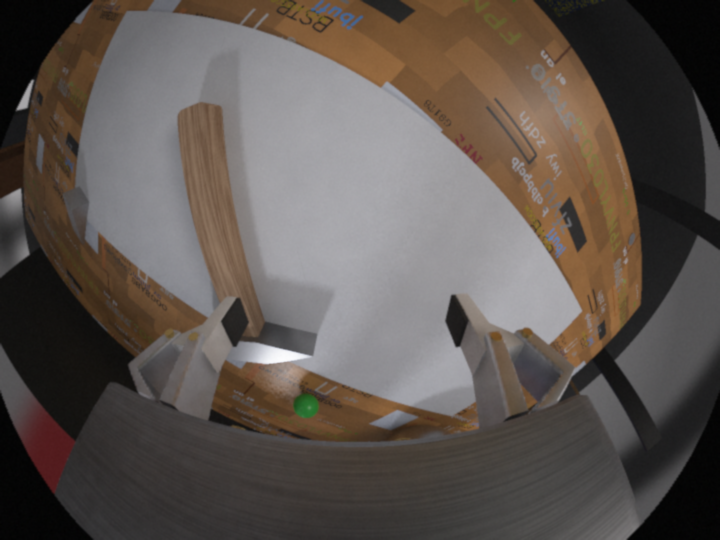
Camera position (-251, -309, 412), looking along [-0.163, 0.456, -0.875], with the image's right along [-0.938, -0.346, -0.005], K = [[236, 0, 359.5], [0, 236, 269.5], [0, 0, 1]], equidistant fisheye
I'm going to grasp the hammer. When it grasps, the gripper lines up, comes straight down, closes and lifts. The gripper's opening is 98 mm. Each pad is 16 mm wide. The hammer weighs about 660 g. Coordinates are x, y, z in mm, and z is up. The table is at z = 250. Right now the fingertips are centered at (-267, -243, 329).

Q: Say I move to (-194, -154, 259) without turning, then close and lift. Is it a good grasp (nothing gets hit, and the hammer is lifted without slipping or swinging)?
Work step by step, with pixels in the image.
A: Open fingertips: (203, 307) and (293, 310)
Their height above the table: 9 mm
Way in: clear.
The fingers overlap it by 13 mm from their tips.
Width at the pads: 26 mm
Once gripped, the pads press on it head-on.
Weight: about 660 g
Center of mass: (246, 332), 26 mm horizontally from the middle of where it's gripped
The pads can hold that.
Answer: Yes

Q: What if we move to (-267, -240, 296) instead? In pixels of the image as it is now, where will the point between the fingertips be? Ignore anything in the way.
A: (345, 278)

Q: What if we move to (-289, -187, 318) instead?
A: (350, 371)

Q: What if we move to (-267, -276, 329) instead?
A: (370, 246)

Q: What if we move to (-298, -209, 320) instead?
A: (376, 356)

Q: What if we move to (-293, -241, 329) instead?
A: (394, 329)

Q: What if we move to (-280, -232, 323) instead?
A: (361, 326)

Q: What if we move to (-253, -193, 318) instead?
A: (298, 352)
